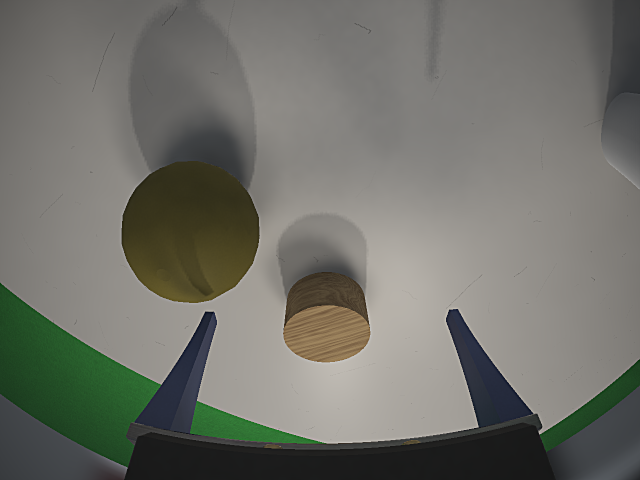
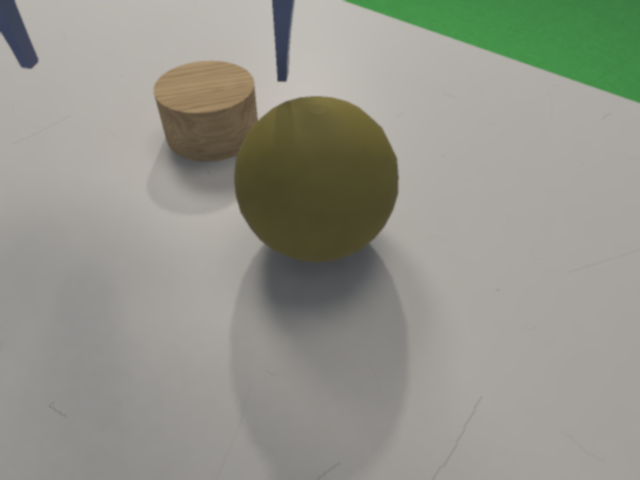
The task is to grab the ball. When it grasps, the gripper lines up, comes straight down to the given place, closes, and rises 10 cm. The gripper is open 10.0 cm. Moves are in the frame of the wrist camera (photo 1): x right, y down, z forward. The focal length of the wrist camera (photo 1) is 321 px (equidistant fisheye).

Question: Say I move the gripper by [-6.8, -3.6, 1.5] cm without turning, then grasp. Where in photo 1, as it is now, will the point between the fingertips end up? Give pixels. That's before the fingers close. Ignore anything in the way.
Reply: [190, 233]

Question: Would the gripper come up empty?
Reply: No.

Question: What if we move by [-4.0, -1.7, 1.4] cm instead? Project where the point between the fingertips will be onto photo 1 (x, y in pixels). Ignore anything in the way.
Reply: [243, 274]

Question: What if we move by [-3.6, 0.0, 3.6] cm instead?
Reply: [262, 301]
